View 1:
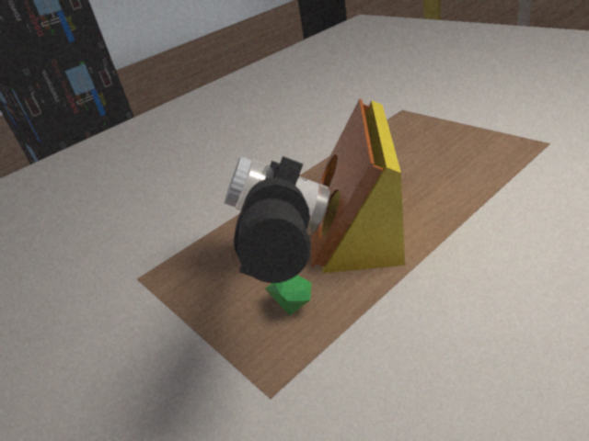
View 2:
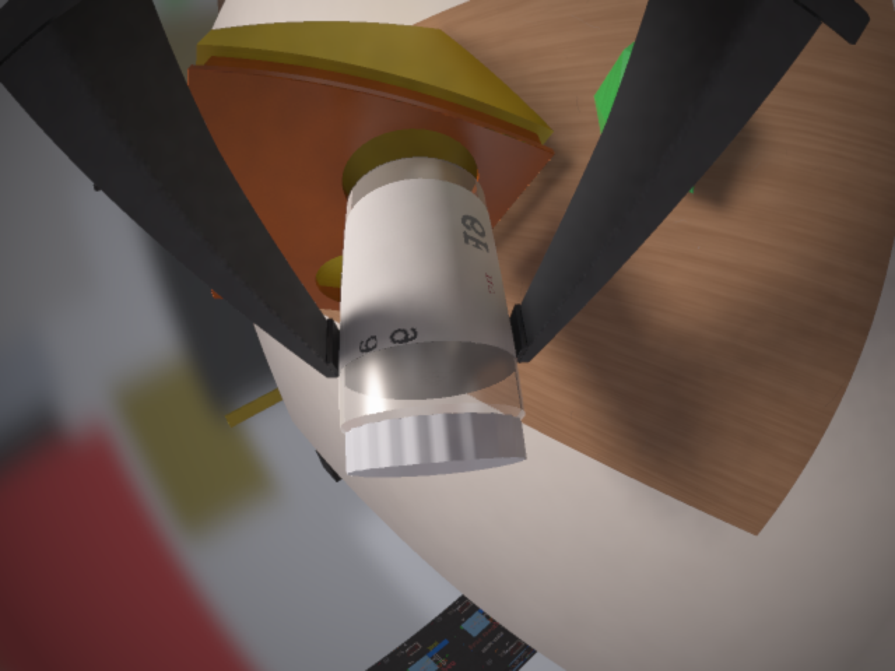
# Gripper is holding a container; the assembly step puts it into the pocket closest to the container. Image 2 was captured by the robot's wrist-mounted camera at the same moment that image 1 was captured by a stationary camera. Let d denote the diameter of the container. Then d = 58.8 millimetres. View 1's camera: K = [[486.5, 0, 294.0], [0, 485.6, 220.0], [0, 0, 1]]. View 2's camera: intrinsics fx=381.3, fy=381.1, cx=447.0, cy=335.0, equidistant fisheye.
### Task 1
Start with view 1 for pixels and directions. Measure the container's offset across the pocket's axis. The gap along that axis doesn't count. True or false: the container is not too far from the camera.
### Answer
False

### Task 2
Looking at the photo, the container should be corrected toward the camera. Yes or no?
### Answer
Yes

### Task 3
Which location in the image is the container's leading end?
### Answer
[319, 211]

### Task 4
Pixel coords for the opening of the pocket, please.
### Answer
[328, 213]

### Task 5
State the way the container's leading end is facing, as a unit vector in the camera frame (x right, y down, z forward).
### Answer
[0.93, 0.32, 0.19]

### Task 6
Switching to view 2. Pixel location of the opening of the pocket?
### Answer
[410, 184]

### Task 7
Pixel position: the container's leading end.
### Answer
[416, 206]

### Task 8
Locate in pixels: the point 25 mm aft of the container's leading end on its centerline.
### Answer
[419, 252]

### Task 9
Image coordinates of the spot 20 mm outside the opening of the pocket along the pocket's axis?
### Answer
[412, 217]

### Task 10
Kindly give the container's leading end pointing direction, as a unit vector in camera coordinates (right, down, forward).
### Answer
[-0.09, -0.91, 0.41]

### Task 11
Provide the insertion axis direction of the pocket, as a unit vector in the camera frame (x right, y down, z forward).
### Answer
[-0.09, -0.91, 0.41]

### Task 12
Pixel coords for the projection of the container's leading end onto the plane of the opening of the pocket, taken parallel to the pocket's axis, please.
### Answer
[415, 190]

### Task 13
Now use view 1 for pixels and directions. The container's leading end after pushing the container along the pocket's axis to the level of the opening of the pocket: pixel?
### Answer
[327, 214]
